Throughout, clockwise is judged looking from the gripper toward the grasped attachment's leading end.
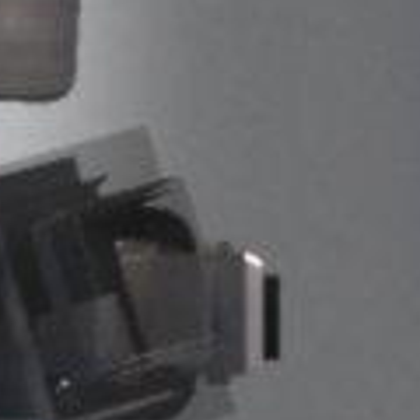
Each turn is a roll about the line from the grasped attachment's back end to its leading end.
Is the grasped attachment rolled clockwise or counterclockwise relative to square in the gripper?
clockwise

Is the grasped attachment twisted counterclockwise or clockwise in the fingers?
clockwise
